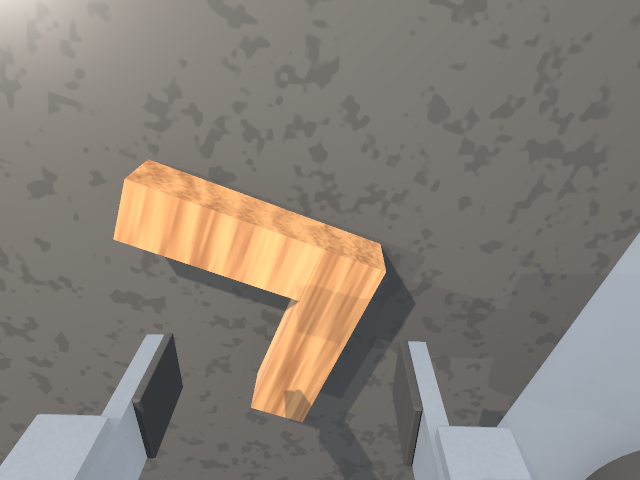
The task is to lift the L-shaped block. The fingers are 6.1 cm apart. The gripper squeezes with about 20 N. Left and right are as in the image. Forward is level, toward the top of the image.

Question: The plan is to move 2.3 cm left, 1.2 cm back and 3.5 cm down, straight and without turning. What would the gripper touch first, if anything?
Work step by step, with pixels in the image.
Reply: Path of the gripper's tip: [286, 363] to [233, 317]
Height above the table: 6.1 cm to 2.6 cm
Nothing is in the way.
Answer: Nothing

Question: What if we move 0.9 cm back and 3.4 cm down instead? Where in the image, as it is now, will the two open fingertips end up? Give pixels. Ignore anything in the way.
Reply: [213, 312] and [382, 317]

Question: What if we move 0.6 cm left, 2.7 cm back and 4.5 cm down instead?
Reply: [208, 330] and [359, 334]

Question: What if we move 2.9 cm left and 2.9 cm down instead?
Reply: [121, 298] and [299, 303]

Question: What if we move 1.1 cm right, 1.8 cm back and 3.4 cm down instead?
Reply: [243, 331] and [409, 335]

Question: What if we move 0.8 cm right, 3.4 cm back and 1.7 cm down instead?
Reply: [230, 397] and [402, 402]

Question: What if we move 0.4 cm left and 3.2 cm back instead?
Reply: [183, 436] and [375, 442]

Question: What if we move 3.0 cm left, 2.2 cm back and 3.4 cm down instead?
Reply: [138, 336] and [299, 341]
